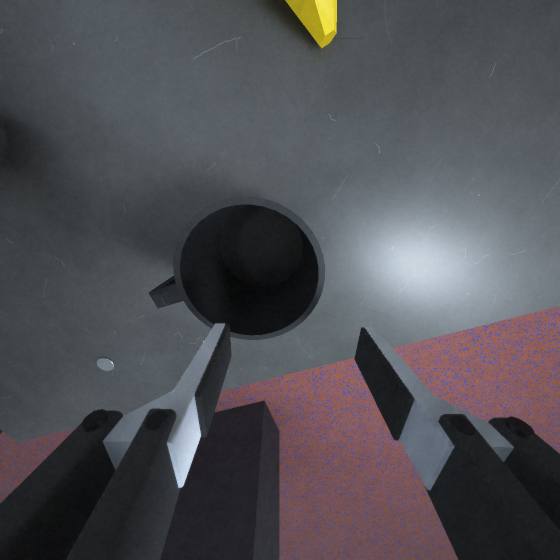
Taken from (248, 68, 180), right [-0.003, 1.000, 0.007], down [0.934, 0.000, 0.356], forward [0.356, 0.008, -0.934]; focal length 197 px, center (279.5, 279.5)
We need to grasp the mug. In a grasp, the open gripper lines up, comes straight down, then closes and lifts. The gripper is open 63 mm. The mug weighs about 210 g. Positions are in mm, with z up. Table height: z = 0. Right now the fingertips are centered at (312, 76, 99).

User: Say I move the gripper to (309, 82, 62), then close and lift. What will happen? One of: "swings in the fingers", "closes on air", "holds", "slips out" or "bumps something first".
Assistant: holds

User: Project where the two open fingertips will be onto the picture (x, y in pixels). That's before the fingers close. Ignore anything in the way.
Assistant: (252, 300) and (345, 303)

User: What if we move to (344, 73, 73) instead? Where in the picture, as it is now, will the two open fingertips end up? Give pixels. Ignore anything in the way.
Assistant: (239, 354) and (331, 356)

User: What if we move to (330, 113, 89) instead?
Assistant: (303, 354) and (410, 356)
